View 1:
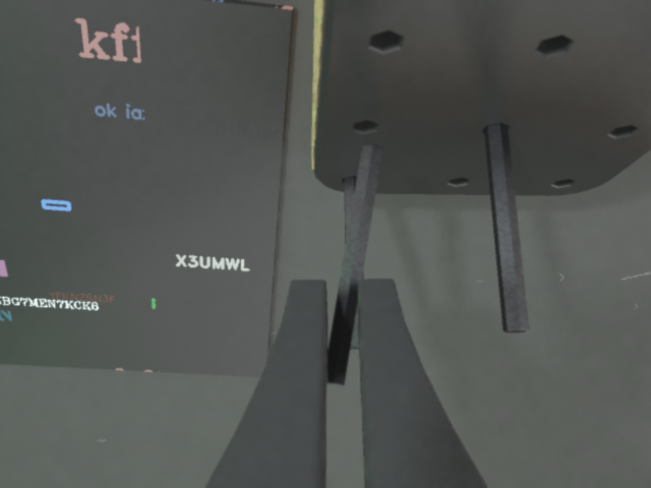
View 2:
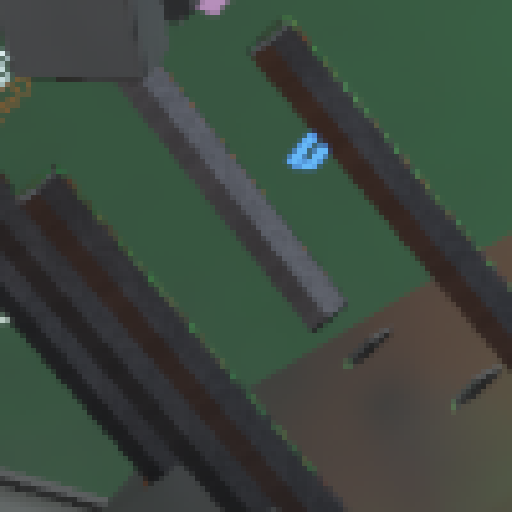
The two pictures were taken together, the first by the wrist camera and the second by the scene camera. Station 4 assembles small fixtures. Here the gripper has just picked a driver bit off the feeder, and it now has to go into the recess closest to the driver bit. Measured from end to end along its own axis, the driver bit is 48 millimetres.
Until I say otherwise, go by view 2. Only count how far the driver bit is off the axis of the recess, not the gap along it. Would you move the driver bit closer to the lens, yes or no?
No
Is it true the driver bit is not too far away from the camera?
Yes
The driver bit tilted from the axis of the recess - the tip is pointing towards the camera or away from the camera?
towards
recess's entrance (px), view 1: (365, 127)
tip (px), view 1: (372, 147)
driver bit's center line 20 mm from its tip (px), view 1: (357, 241)
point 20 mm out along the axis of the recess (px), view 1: (368, 218)
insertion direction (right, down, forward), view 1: [-0.01, -0.96, 0.29]
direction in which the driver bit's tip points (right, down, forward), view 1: [0.17, -0.97, 0.19]
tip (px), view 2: (331, 319)
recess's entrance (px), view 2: (368, 347)
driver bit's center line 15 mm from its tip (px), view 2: (229, 189)
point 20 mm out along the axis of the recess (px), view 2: (231, 181)
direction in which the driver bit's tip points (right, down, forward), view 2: [0.62, 0.77, 0.18]
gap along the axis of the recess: 4.5 mm
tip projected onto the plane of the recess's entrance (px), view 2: (362, 356)
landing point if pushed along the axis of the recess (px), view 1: (372, 127)
